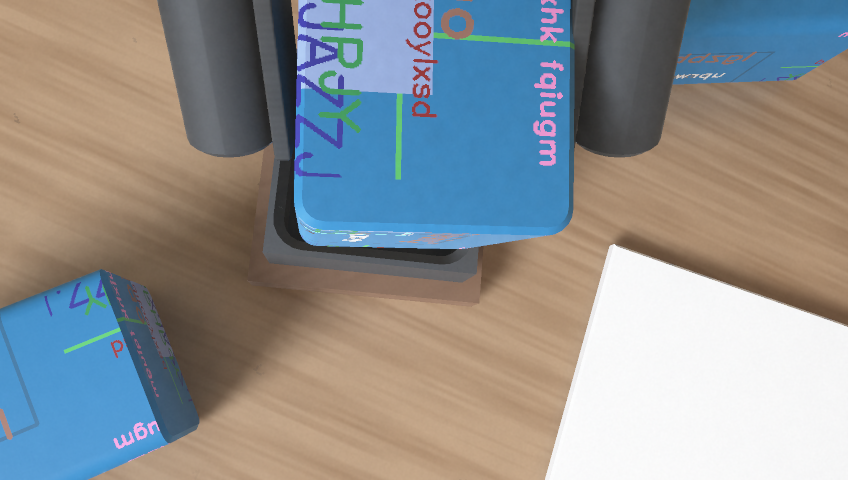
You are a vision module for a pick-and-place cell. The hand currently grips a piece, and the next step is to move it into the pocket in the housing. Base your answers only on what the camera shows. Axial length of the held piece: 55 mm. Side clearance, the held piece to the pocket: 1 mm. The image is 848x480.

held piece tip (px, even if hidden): (391, 158)
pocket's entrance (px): (381, 159)
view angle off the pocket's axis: 16 deg
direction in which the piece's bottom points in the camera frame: [-0.16, 0.04, 0.99]
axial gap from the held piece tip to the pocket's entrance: 8.7 mm
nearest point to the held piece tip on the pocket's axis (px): (384, 148)
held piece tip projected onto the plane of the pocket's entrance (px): (387, 169)

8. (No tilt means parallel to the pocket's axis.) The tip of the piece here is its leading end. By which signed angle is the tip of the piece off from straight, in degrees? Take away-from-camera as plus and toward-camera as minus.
+6°

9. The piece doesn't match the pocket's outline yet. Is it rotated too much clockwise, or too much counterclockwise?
It's rotated too much counterclockwise.

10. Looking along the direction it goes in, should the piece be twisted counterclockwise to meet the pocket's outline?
No.

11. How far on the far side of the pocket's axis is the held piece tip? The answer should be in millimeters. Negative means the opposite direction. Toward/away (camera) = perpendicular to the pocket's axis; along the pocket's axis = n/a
-1.6

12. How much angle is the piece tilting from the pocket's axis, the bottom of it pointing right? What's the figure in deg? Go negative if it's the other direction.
-3

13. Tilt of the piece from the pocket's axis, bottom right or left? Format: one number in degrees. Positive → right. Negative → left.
-3

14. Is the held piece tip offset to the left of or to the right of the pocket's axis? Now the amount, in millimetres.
right, 1.8 mm

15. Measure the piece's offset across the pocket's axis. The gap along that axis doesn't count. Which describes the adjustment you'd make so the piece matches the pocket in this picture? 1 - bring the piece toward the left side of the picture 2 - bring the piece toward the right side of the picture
1
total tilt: 7 deg
